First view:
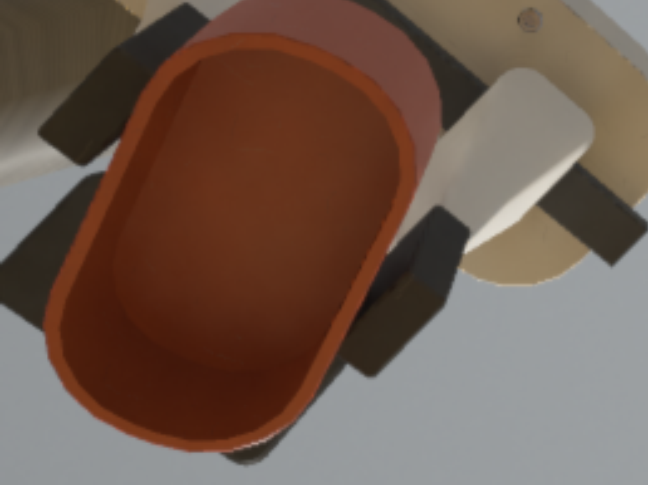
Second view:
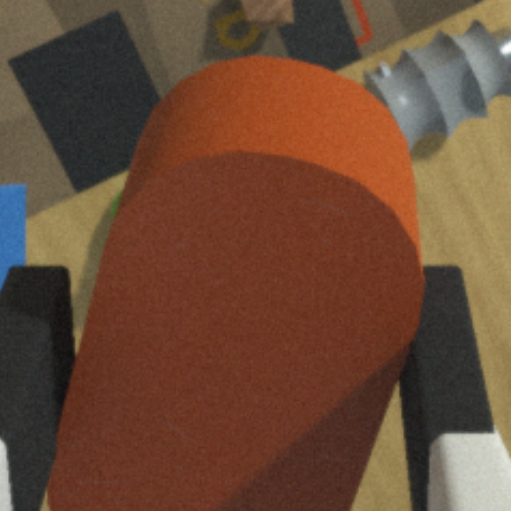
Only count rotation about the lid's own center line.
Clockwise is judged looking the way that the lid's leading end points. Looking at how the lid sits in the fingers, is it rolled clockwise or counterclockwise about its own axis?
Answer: Clockwise

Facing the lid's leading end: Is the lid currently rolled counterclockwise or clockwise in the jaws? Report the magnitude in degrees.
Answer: 15° counterclockwise

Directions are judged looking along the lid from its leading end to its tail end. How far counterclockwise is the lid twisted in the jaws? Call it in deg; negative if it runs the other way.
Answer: +15
